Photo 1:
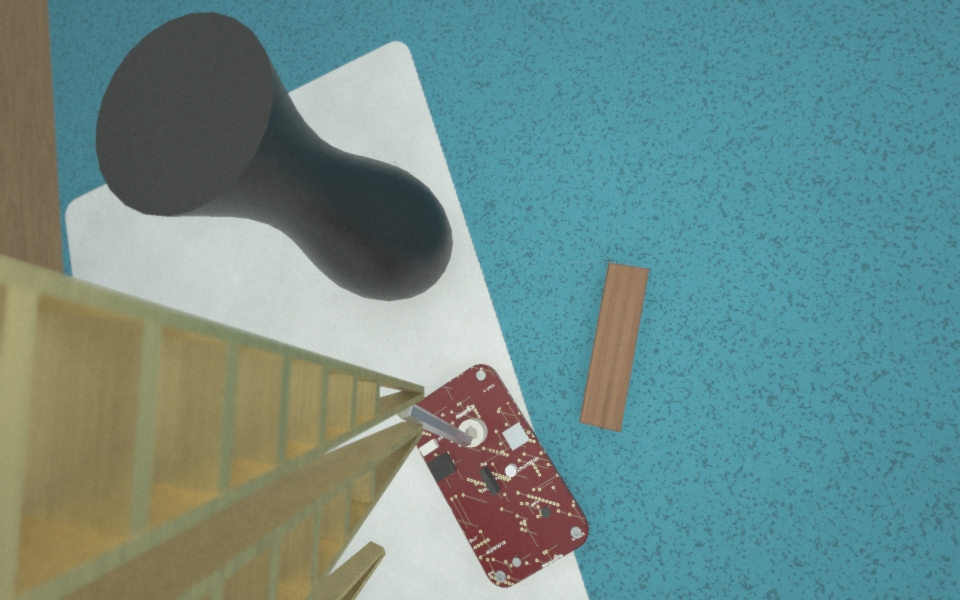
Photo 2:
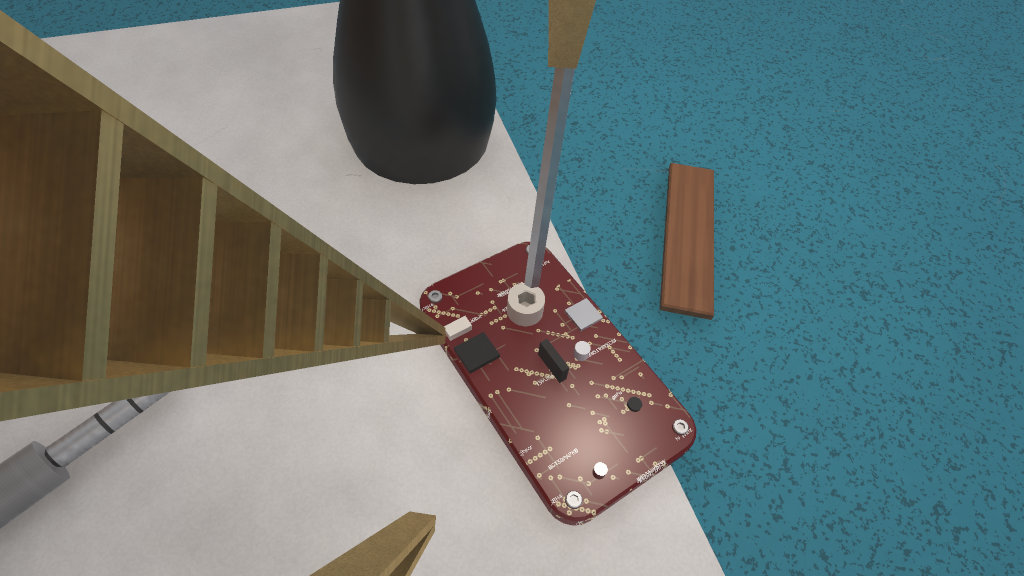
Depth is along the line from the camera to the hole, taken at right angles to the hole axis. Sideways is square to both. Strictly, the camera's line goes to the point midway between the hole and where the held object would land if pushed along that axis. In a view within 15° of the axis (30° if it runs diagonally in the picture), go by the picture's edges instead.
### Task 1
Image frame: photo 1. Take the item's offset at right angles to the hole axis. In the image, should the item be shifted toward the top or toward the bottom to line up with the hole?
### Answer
Toward the top
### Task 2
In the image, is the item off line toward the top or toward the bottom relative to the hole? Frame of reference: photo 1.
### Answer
Toward the bottom
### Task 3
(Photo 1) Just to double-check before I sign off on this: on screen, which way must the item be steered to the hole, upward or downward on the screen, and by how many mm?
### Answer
Upward, 1.6 mm
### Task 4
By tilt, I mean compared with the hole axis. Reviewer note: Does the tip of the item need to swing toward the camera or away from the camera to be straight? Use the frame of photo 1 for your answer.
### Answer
The tip needs to swing 10° toward the camera.
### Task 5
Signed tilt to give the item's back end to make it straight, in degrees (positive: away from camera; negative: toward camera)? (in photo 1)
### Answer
+10°
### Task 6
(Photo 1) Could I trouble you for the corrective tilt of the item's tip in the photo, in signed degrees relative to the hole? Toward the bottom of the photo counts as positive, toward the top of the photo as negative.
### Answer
-11°
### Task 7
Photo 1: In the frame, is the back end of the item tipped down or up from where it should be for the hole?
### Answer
up
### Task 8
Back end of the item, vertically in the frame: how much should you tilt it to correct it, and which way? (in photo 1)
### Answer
11°, down
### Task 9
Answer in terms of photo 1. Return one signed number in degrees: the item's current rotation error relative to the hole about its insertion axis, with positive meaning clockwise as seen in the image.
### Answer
13
